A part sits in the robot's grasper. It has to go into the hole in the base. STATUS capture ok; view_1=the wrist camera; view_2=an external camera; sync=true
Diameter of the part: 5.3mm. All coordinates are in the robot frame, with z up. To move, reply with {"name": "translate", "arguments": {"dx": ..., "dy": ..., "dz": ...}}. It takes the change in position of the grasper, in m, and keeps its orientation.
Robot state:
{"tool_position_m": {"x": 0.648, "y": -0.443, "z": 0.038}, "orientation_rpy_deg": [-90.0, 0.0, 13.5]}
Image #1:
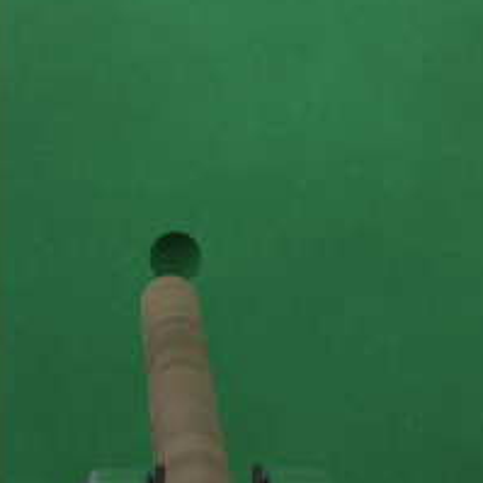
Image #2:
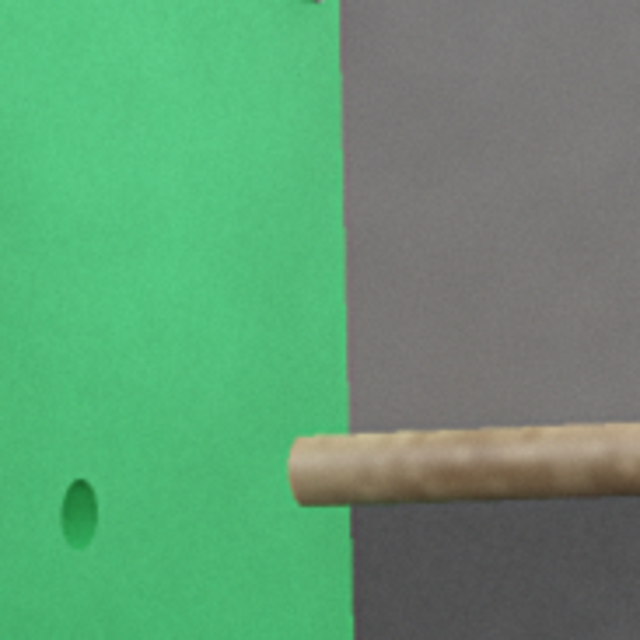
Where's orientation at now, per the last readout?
[-90.0, 0.0, 13.5]
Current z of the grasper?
0.038 m
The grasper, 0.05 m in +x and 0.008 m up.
{"name": "translate", "arguments": {"dx": 0.050, "dy": 0.000, "dz": 0.008}}
